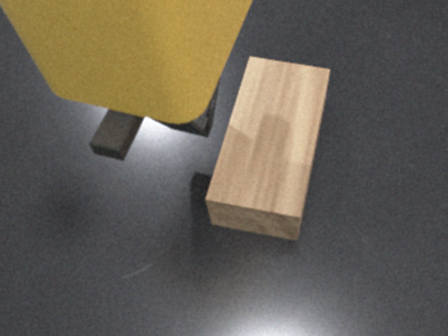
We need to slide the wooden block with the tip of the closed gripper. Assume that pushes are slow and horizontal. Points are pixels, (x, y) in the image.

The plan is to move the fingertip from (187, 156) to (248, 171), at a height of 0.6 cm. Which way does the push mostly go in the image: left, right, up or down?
right

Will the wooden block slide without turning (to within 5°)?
No.
